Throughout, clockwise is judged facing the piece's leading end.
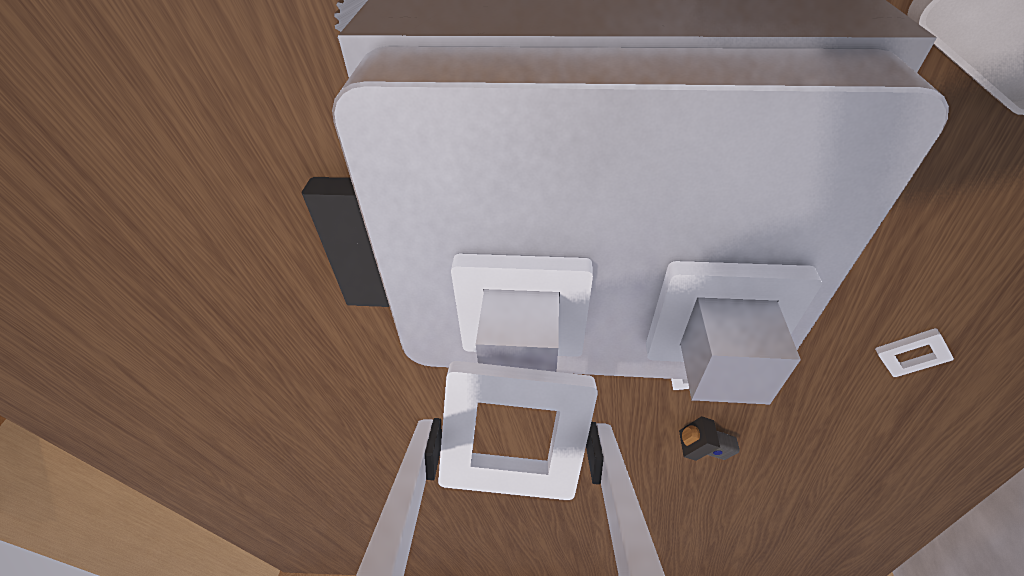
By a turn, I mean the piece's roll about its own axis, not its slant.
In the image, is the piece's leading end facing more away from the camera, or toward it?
Away
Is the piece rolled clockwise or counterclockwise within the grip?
Counterclockwise
